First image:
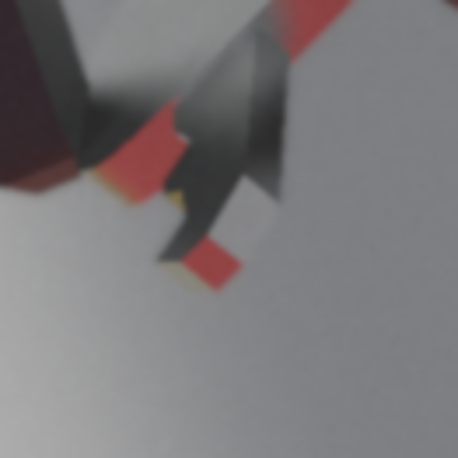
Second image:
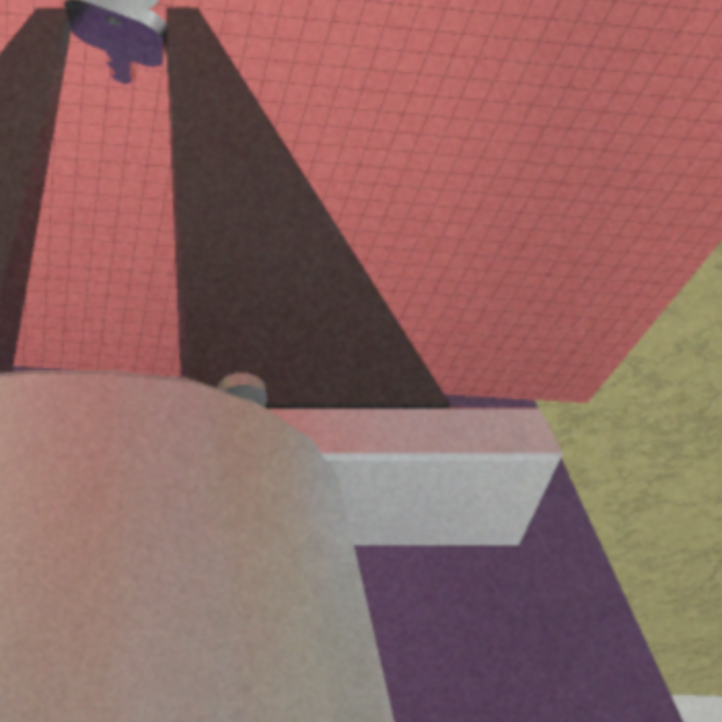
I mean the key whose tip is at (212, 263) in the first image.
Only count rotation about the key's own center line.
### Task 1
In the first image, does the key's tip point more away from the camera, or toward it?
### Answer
Toward
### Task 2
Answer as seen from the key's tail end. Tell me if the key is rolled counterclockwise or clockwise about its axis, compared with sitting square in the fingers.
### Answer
Clockwise
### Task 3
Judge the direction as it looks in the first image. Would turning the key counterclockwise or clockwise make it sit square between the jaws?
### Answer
Clockwise
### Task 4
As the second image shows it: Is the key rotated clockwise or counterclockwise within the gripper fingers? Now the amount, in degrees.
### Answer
22.4° clockwise
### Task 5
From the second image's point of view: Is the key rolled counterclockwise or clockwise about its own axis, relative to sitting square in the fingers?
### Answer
Clockwise
